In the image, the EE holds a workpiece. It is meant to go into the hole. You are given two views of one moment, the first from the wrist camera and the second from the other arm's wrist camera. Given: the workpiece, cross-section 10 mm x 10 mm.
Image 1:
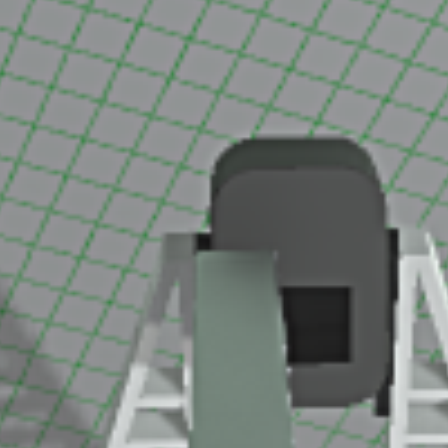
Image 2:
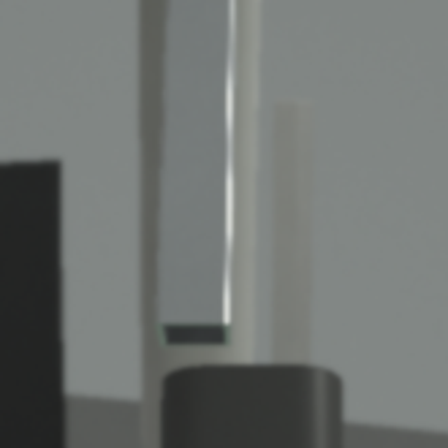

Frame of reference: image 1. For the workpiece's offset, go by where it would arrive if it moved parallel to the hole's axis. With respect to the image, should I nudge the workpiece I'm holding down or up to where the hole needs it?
down
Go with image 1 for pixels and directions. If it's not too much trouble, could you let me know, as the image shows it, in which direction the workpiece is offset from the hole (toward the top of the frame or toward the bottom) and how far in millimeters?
Toward the top of the frame, 7.7 mm
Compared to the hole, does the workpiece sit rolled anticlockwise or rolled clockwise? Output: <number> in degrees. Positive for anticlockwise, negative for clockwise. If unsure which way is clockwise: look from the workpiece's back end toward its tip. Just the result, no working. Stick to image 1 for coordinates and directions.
0.0
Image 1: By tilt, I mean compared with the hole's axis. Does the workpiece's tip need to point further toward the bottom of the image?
Yes
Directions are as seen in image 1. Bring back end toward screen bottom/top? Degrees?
Toward screen top, 2.7°
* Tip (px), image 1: (237, 289)
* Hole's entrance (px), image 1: (311, 325)
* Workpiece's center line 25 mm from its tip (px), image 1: (239, 354)
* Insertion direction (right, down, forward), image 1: [0.00, -0.37, 0.93]
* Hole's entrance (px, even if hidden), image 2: (262, 393)
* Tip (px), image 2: (194, 334)
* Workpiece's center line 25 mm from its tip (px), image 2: (197, 171)
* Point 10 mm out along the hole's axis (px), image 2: (262, 321)
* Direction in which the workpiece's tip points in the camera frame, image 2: [-0.01, 0.98, -0.22]
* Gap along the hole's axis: 11.3 mm
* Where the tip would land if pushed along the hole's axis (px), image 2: (193, 412)
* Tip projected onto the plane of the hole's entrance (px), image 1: (237, 267)
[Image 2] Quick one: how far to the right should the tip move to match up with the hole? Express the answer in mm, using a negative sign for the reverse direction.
9.1
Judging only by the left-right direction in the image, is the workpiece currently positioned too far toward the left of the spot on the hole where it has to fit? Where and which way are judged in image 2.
Yes
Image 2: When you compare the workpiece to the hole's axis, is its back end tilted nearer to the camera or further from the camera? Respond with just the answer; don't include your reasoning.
Nearer
